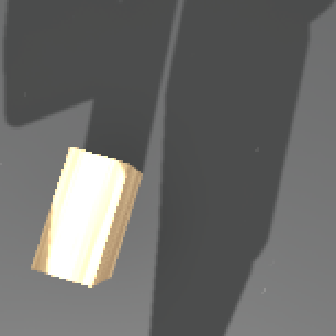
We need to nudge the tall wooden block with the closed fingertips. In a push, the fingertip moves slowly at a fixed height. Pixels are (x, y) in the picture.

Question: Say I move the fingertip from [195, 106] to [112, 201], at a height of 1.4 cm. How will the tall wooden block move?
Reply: It slides along with almost no turn.
